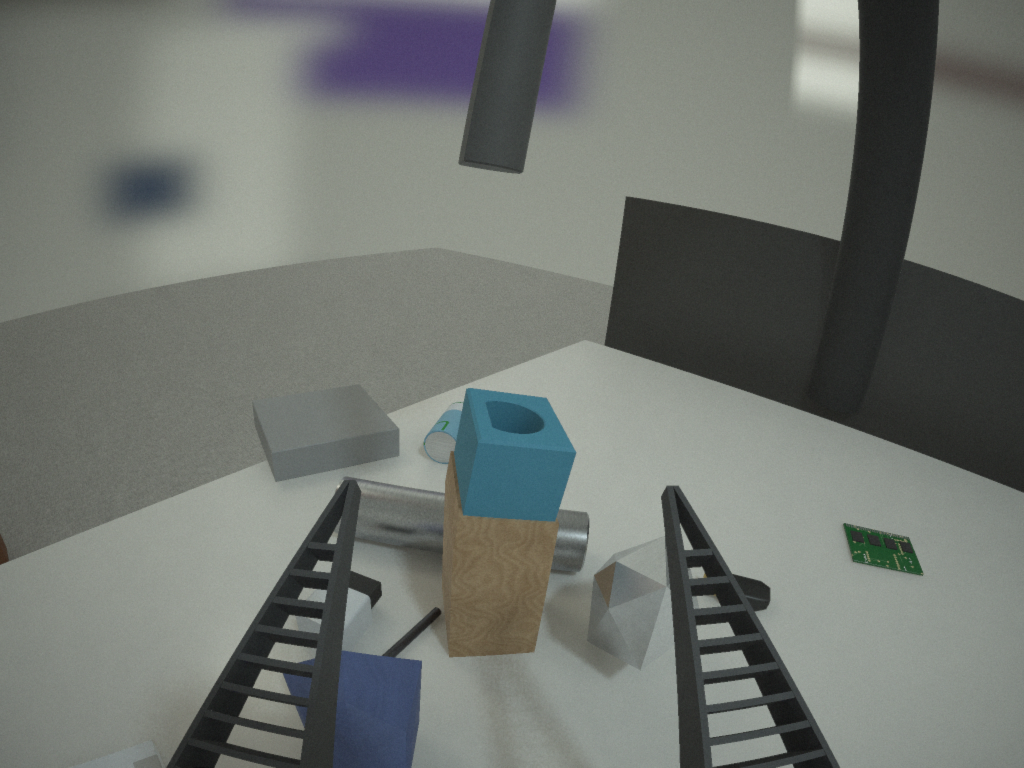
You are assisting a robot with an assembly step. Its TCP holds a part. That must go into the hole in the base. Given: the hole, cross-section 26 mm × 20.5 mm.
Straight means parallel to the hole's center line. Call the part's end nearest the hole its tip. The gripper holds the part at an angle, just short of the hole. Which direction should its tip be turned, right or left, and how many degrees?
Left, 2 degrees
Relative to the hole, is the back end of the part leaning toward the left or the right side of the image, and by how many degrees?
Toward the left side, 2 degrees
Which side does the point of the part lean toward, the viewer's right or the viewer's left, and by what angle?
The viewer's right, 2°
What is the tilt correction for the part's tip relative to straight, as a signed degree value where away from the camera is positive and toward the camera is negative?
+2°
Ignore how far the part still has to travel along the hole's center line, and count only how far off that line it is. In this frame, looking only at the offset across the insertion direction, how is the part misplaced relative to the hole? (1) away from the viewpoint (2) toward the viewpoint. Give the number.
2
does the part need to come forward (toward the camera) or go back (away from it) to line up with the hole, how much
back, 3.3 mm
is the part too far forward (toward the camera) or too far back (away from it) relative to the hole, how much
too far forward, 3.3 mm
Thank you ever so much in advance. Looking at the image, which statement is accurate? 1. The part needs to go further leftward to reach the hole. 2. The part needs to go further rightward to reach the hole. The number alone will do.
2
